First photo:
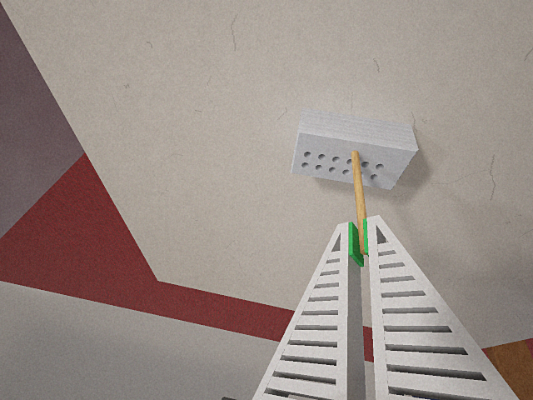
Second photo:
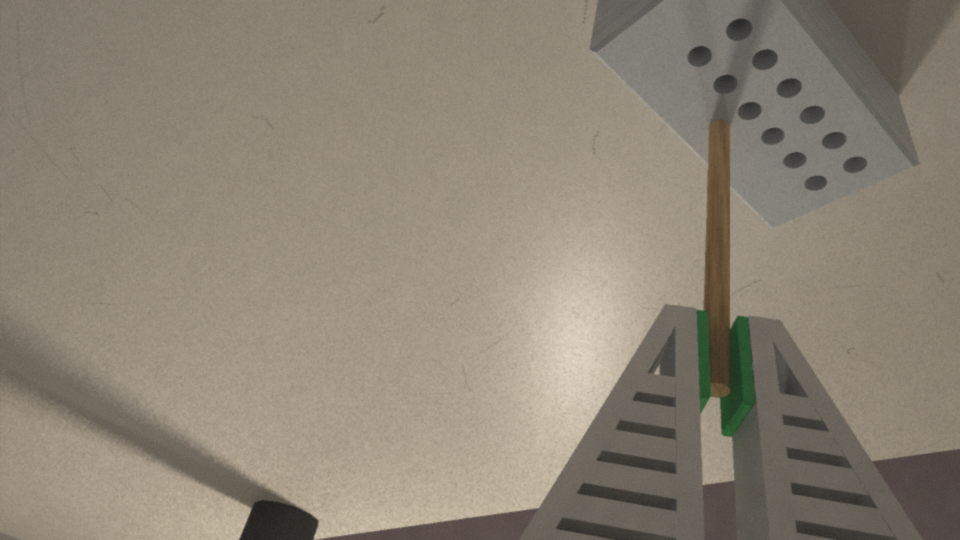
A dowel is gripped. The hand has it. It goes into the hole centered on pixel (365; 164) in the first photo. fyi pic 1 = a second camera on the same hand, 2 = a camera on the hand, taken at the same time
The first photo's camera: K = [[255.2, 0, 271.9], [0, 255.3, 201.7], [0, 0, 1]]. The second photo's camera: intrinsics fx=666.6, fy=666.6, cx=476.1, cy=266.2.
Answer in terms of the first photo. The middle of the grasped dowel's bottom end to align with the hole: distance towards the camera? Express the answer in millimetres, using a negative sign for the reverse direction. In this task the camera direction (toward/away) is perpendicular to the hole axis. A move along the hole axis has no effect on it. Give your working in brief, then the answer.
The first photo: tip at [354, 153], hole at [365, 164]
The second photo: tip at [719, 128], hole at [725, 84]
Let g be the gap along the axis, d the offset away from the first photo's camera, and s the offset to the right in the first photo
s ≈ -5.0 mm
In the first photo it looks -6.8 mm out along the axis: 0.67 g + 0.74 d + 0.02 s = -6.8
In the second photo it looks 8.6 mm out along the axis: 0.58 g - 0.65 d - 0.49 s = 8.6
Solving: g = 0.2 mm, d = -9.3 mm
=> -9.3

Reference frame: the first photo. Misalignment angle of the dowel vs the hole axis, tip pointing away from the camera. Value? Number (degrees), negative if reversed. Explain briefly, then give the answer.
Tip at [354, 153]
50 mm back along its center line: [362, 226]
If it were straight, that would be at [359, 227]
The difference has a component of 0.6 px nearer to the camera
At about 1.35 px/mm, that's 0.6 / 1.35 = 0.4 mm
Its back end leans asin(0.4 / 50) = 0° that way
=> 0

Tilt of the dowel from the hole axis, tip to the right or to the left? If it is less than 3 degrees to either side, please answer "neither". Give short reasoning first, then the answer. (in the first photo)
Tip at [354, 153]
50 mm back along its center line: [362, 226]
If it were straight, that would be at [359, 227]
The difference has a component of 3.8 px to the right
At about 2.46 px/mm, that's 3.8 / 2.46 = 1.5 mm
Its back end leans asin(1.5 / 50) = 2° that way, so its tip points to the left
=> neither

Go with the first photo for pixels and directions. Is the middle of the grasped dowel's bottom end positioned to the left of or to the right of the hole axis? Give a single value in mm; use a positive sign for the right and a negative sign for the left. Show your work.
Tip at [354, 153], hole at [365, 164]
Gap along the axis ≈ 0.2 mm
Pushed straight in, it lands at [354, 153]
Its miss has a component of 9.4 px to the left
Scale that way ≈ 1.88 px/mm
Offset = 9.4 / 1.88 = 5.0 mm
=> -5.0
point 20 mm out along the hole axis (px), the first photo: [367, 189]
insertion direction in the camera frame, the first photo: [0.17, -0.76, 0.63]
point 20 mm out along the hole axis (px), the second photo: [728, 151]
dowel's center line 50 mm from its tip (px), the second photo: [716, 323]
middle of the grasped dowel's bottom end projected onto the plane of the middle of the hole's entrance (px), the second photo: [719, 127]

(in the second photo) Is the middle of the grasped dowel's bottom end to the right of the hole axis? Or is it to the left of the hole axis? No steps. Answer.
left
